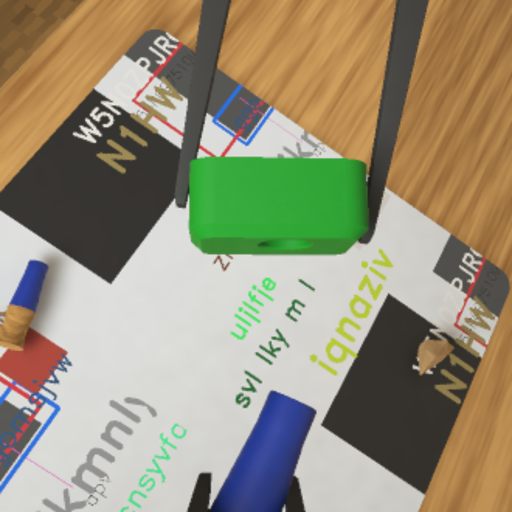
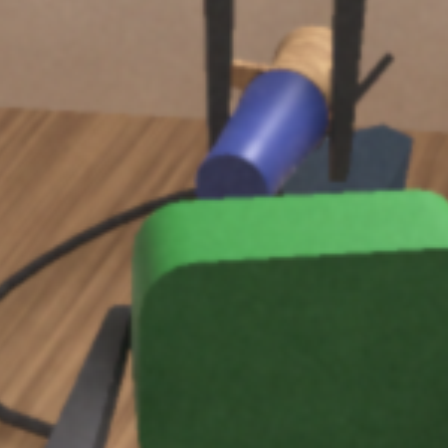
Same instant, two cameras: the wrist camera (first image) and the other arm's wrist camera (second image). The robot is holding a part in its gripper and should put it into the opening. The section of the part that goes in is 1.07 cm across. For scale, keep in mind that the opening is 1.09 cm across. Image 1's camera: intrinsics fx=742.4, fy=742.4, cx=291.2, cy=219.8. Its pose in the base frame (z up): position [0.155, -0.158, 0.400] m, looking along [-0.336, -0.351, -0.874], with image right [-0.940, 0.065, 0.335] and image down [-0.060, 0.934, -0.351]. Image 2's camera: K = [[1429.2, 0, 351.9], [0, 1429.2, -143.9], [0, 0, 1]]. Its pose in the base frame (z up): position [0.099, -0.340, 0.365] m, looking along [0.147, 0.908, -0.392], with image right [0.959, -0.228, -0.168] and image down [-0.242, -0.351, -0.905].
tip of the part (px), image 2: [231, 189]
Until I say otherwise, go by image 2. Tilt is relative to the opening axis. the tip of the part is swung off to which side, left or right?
left
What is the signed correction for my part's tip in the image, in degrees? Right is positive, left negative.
24°
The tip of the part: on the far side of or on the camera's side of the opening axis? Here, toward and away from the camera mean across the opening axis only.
far side
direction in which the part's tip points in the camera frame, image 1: [0.40, -0.88, 0.27]
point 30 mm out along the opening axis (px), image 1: [287, 392]
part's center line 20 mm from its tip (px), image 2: [273, 129]
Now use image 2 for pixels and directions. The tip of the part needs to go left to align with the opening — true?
no
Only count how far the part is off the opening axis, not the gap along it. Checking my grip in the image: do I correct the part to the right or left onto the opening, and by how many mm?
Right, 3.2 mm
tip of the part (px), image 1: [293, 400]
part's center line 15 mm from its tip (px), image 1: [264, 470]
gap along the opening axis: 31.8 mm
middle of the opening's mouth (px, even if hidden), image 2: [281, 269]
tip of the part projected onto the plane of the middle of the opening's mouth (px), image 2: [264, 310]
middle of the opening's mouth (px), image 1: [285, 244]
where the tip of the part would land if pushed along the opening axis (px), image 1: [291, 249]
